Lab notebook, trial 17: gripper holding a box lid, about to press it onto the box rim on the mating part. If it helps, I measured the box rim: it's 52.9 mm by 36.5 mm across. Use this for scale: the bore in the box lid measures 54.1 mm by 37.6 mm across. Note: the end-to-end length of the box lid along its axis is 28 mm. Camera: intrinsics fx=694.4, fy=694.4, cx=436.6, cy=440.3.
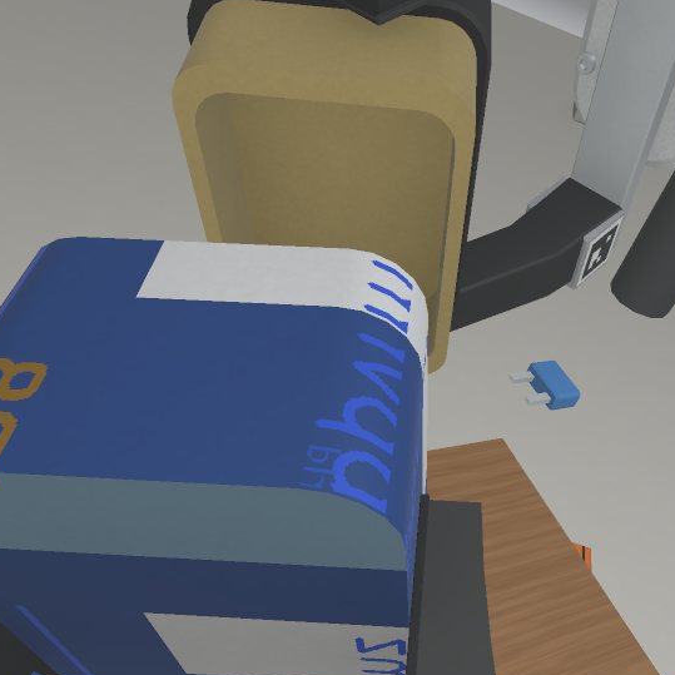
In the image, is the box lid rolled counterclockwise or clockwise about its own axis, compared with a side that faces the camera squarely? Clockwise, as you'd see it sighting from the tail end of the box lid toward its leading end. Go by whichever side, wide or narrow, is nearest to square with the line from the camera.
Counterclockwise
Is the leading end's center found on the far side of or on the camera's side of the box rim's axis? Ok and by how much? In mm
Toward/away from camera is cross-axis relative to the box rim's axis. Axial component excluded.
Far side, 5 mm
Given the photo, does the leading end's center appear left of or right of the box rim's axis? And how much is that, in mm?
Left, 4 mm
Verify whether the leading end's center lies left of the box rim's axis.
Yes
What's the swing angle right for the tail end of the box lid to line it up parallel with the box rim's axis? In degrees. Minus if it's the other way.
+2
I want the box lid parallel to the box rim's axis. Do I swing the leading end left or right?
Left
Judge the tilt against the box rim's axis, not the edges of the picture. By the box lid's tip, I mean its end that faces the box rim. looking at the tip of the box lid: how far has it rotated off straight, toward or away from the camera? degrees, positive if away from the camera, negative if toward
+5°
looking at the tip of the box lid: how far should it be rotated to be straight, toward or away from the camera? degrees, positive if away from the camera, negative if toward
-5°
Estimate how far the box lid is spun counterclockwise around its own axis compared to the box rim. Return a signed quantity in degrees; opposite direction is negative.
+4
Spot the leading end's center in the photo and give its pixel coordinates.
(267, 433)
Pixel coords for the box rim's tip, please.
(333, 254)
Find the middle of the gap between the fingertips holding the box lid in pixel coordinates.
(245, 515)
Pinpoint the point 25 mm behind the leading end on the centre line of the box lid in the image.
(217, 616)
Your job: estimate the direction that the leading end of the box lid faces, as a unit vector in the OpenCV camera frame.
[0.05, -0.77, 0.63]
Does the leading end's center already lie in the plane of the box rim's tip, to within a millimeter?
No
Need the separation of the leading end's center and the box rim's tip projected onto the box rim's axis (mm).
29 mm
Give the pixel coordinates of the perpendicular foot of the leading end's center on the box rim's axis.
(304, 417)
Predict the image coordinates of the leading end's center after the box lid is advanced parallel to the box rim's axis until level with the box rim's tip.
(301, 273)
